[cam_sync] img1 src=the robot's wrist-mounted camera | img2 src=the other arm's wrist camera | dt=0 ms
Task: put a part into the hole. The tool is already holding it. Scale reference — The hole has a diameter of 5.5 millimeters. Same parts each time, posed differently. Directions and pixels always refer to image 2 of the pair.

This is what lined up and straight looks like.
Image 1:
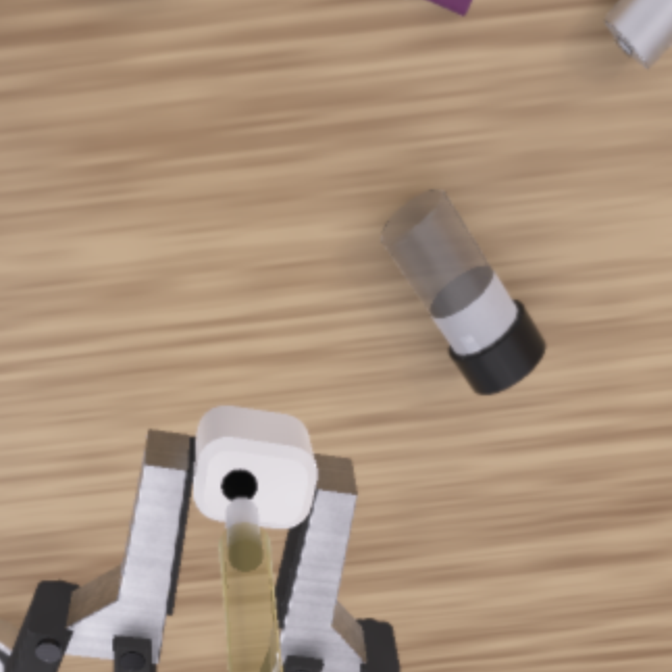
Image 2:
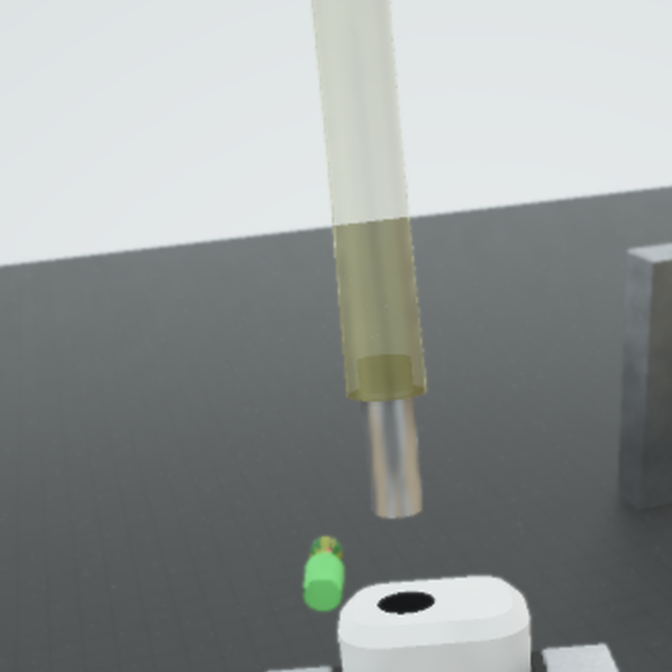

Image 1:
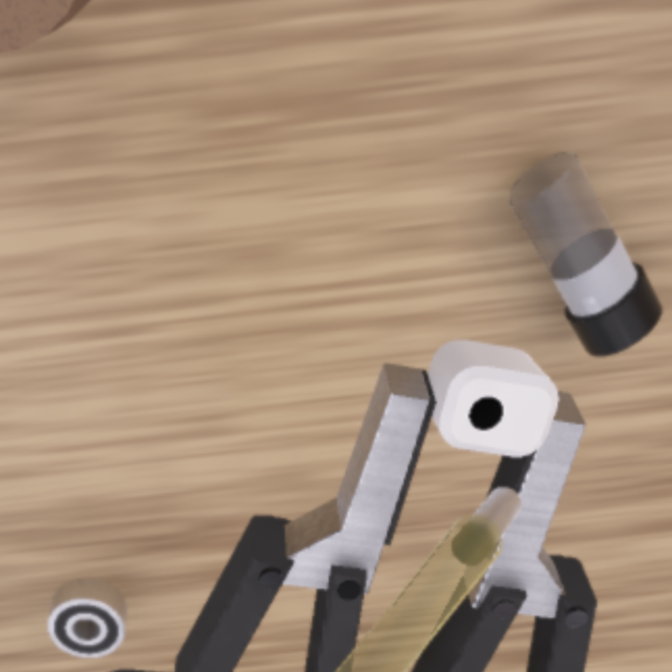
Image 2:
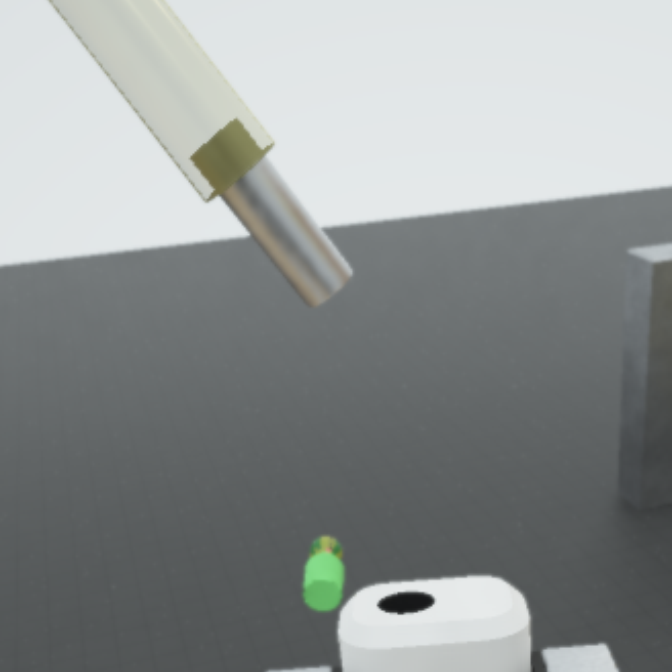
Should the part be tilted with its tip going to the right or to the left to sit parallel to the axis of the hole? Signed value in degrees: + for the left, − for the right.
33
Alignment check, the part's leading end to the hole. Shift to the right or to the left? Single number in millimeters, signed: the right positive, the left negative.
4.0

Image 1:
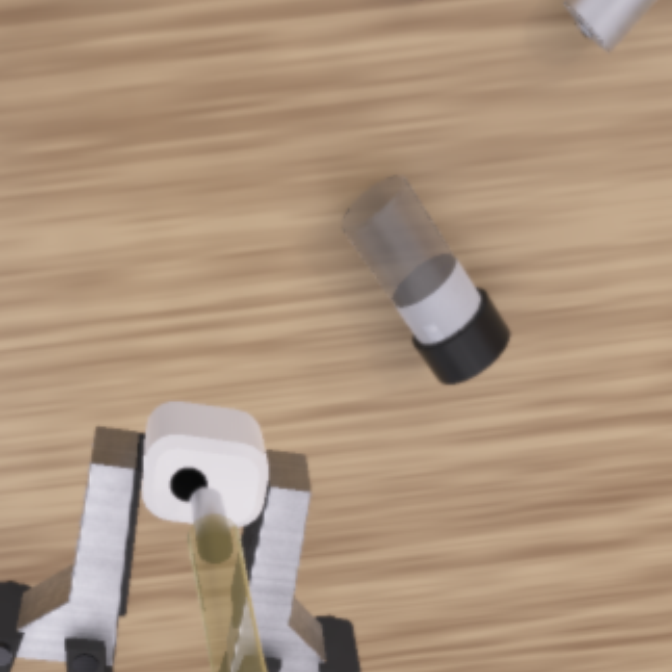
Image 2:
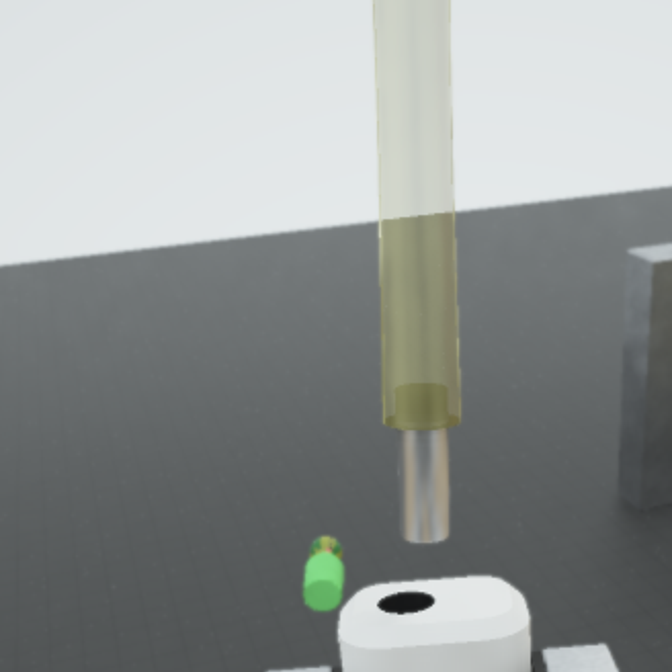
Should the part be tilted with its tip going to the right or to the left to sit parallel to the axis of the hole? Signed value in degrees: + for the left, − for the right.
-3
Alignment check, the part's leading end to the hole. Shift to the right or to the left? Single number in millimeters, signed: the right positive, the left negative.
-2.4

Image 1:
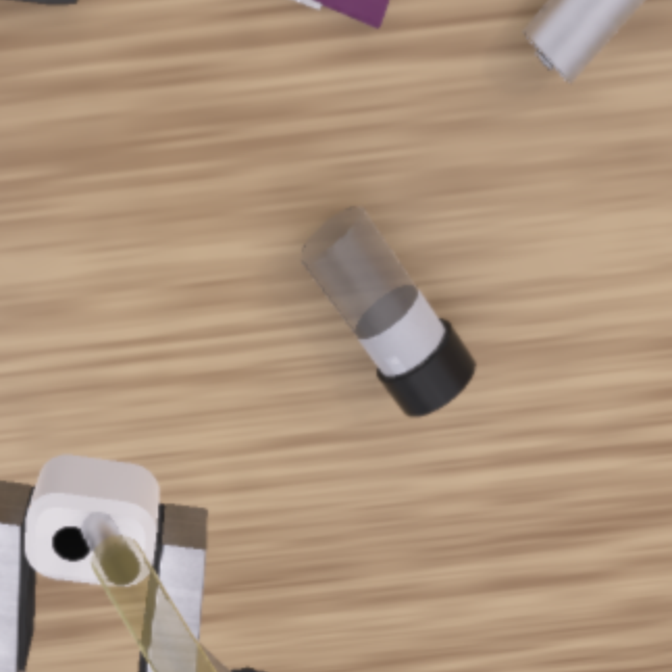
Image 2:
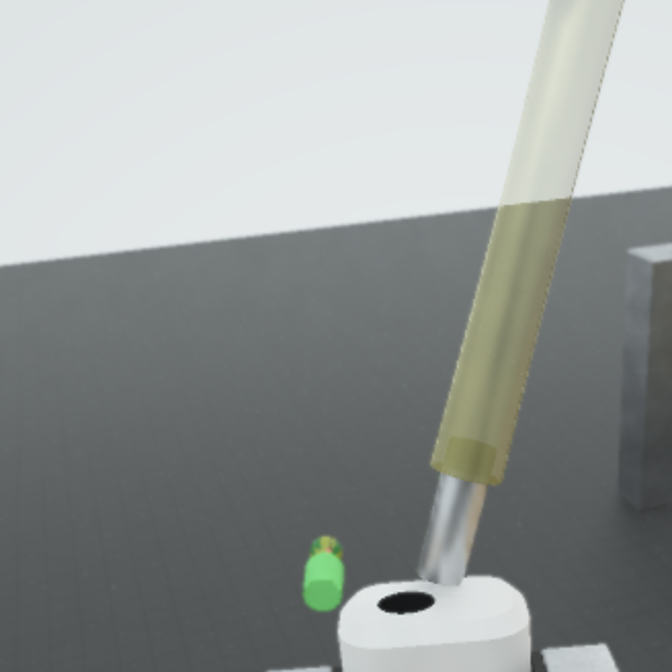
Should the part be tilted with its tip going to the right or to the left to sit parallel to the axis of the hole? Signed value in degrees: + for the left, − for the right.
-18
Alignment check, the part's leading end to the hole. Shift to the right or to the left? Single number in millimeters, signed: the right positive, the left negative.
-3.5

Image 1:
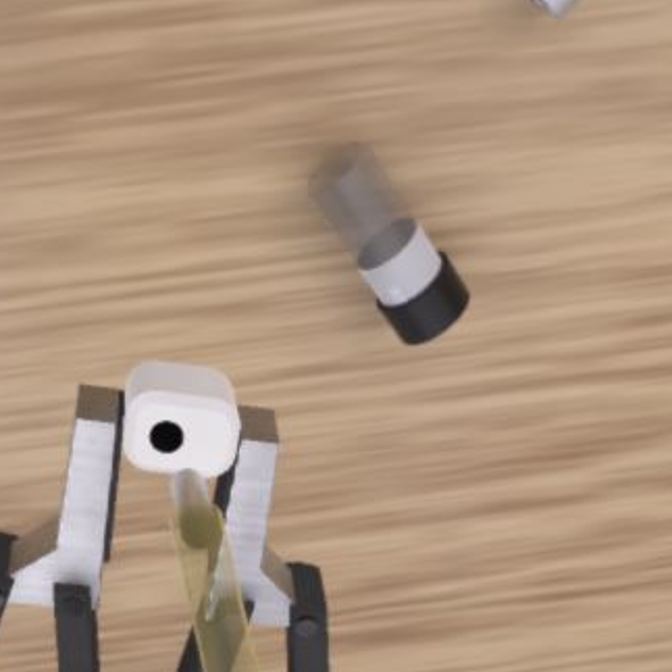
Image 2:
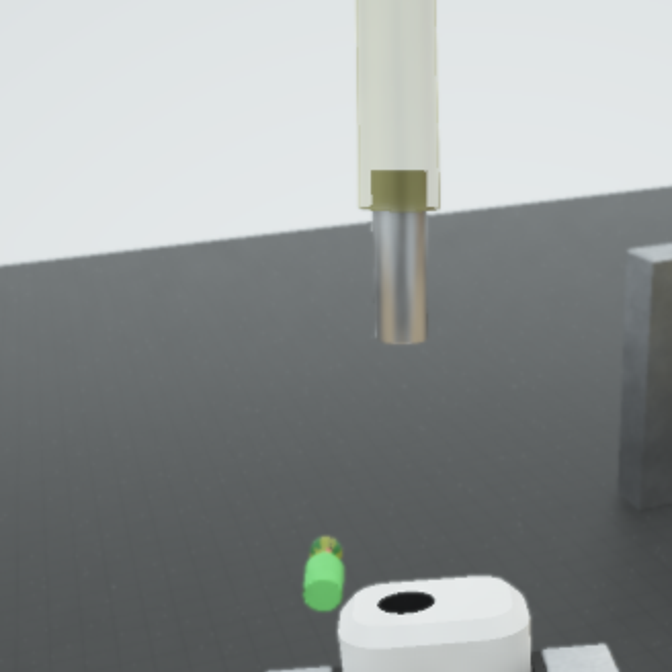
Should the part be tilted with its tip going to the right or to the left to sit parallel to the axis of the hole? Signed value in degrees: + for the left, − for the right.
-4
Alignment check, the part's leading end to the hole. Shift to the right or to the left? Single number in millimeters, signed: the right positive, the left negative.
-1.8

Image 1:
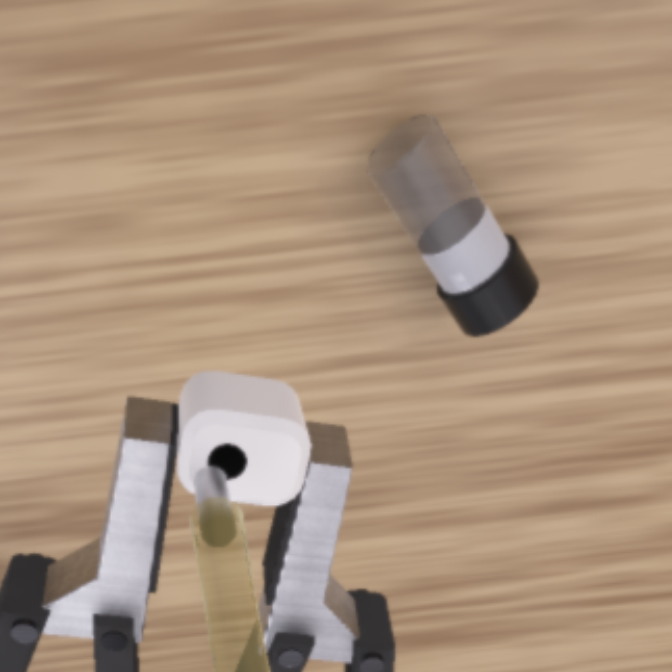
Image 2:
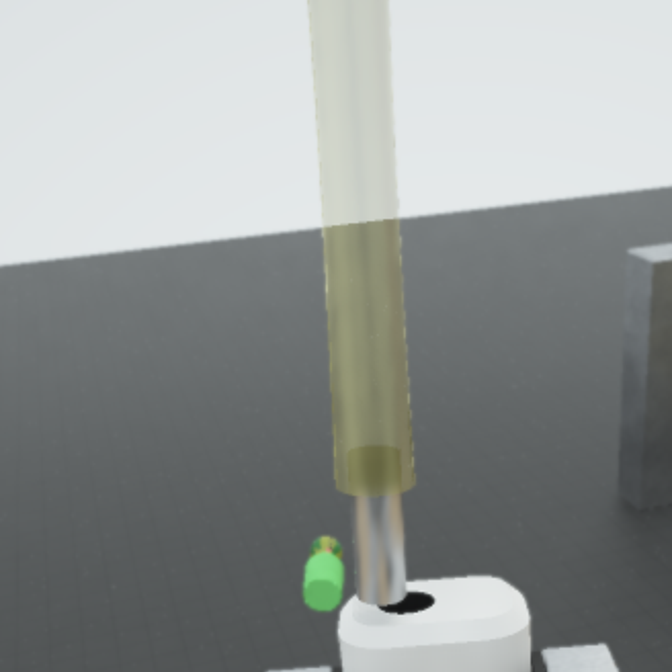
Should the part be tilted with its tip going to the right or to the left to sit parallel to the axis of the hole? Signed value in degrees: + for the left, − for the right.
-3
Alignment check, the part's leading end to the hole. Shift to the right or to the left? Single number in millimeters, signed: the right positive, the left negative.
2.3
